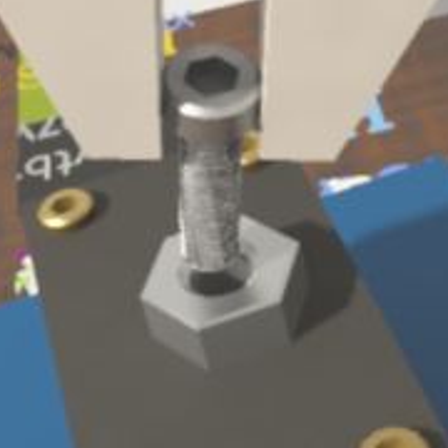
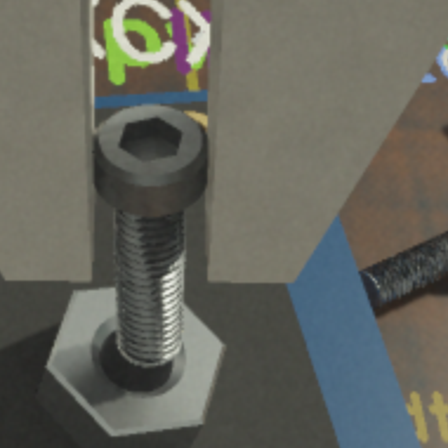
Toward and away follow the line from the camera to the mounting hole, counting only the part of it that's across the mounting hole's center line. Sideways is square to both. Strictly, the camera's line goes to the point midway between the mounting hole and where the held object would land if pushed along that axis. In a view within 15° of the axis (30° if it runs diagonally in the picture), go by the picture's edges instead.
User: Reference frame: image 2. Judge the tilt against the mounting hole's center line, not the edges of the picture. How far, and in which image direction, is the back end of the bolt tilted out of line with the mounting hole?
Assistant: 15° to the left
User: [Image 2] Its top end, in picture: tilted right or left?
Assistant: left
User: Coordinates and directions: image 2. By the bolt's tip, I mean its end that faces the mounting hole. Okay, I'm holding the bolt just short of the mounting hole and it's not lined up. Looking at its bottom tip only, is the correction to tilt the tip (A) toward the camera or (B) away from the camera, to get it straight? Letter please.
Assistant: B
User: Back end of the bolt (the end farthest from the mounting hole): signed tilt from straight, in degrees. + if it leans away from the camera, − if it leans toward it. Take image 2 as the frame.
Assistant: 5°
